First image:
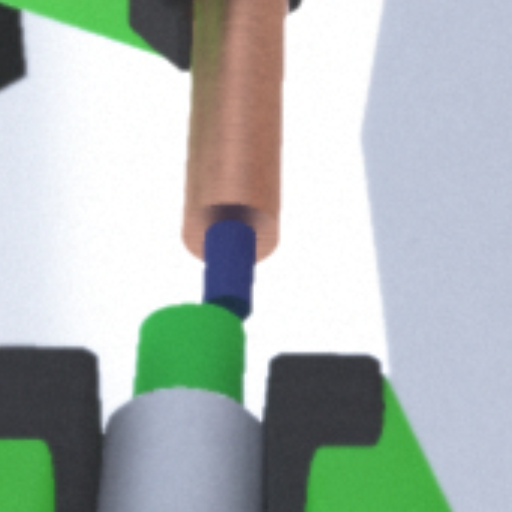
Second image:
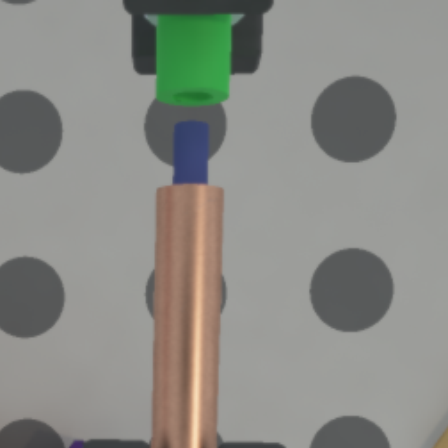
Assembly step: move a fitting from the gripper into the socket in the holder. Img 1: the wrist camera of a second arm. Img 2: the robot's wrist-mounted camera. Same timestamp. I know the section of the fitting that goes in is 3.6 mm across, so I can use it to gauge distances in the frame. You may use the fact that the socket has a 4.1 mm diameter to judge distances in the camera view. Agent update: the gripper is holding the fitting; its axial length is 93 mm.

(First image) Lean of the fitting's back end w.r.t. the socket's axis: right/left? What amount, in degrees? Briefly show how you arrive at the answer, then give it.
Leading end at [227, 311]
20 mm back along its center line: [236, 95]
If it were straight, that would be at [239, 95]
The difference has a component of 2.3 px left
At about 13.57 px/mm, that's 2.3 / 13.57 = 0.2 mm
Its back end leans asin(0.2 / 20) = 1° that way, so its leading end points right
Final answer: left, 1°
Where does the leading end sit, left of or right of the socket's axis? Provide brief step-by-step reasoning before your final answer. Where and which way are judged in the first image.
Leading end at [227, 311], socket at [192, 335]
Gap along the axis ≈ 2.2 mm
Pushed straight in, it lands at [225, 337]
Its miss has a component of 33.4 px right
Scale that way ≈ 15.01 px/mm
Offset = 33.4 / 15.01 = 2.2 mm
Final answer: right
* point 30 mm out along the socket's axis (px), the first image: [214, 19]
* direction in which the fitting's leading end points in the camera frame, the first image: [-0.07, 0.85, -0.52]
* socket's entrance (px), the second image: [192, 97]
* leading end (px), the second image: [191, 124]
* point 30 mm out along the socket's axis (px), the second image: [185, 398]
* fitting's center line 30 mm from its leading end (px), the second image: [184, 417]
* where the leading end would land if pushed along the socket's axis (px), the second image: [192, 102]
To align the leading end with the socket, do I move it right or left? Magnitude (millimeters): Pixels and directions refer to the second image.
0.0 mm
